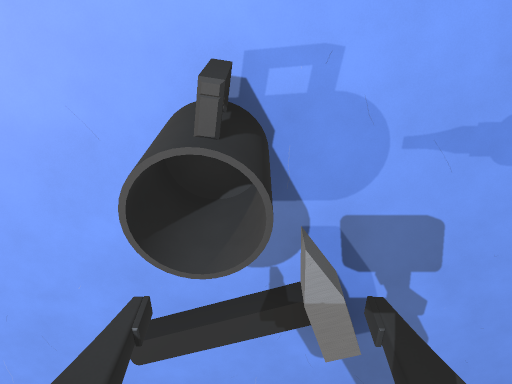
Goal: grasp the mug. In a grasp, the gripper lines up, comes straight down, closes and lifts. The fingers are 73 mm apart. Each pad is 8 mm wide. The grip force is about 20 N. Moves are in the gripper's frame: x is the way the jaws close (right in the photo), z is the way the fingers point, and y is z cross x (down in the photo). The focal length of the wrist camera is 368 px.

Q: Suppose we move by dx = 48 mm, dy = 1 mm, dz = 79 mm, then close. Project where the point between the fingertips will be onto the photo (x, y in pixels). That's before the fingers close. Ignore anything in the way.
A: (348, 196)

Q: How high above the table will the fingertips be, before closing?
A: 65 mm

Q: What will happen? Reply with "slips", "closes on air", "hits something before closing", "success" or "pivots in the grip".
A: hits something before closing

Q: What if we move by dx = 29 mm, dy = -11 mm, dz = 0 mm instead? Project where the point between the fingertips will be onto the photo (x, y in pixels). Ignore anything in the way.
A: (347, 278)

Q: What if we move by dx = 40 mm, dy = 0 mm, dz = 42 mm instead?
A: (347, 233)
